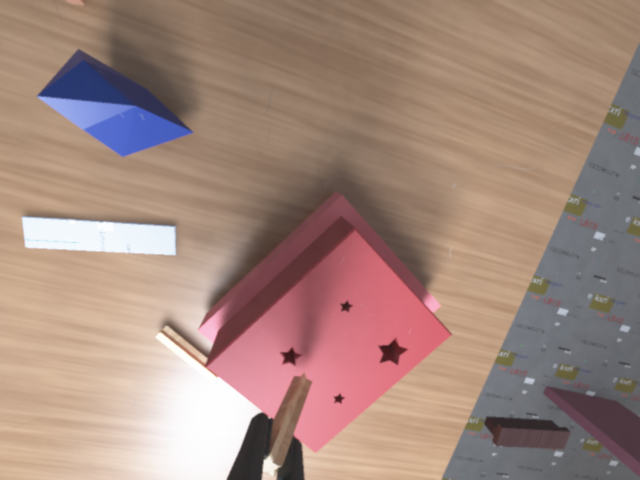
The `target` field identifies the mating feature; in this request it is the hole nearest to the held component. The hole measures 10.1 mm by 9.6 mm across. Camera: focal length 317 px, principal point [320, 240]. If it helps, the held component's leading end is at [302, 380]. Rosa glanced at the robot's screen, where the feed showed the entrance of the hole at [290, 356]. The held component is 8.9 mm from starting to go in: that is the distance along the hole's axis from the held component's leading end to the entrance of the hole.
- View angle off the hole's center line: 33 deg
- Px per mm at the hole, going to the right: 2.0
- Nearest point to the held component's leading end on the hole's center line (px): [291, 367]
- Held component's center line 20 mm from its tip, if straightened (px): [306, 412]
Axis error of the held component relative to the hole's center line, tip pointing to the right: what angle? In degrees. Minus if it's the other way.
18
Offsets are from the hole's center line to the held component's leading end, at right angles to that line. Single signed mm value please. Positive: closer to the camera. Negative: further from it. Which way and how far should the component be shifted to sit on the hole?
8
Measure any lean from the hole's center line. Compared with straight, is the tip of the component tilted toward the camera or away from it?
The tip is tilted 6° away from the camera.
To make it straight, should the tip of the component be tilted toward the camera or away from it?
The tip should be tilted 6° toward the camera.
